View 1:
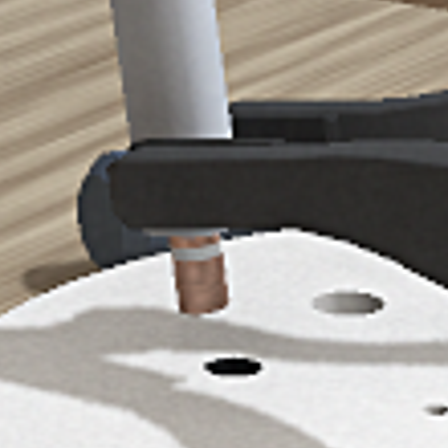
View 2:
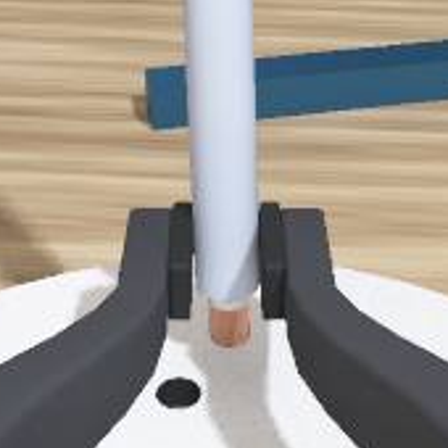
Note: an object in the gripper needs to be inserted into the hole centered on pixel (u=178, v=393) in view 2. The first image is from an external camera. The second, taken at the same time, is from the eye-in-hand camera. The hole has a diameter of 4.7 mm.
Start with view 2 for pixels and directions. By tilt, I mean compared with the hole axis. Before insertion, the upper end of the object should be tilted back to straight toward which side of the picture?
Right
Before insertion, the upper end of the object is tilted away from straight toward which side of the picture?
Left
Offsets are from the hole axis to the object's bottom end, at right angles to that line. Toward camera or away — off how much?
6 mm away from the camera.
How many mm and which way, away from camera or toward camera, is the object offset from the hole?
6 mm away from the camera.
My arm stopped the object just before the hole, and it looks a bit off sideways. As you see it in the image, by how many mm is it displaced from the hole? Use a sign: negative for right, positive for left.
-6 mm
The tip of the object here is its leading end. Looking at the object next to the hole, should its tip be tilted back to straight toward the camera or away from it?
Its tip should be tilted back away from the camera.
